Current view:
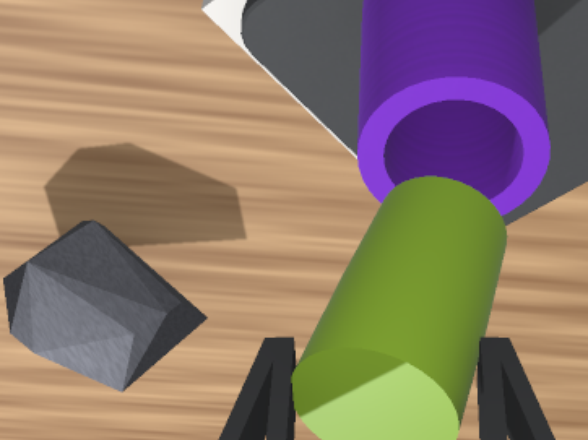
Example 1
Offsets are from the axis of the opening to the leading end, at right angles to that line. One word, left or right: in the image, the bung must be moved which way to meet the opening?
right
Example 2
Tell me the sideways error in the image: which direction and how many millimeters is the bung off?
Left, 2 mm
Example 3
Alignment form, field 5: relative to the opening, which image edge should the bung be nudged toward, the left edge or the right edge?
Right edge
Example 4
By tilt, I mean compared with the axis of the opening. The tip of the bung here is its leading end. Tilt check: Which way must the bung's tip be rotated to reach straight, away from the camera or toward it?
The tip must be rotated 2.7° toward the camera.
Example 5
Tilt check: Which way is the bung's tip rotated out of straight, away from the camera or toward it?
The tip is rotated 2.7° away from the camera.
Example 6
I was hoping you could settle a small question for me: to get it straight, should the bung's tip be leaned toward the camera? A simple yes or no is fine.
Yes
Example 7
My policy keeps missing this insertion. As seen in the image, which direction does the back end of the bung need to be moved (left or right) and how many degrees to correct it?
Right, 15.5 degrees
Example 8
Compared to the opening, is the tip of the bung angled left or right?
Right.
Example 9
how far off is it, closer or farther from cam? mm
closer, 5 mm
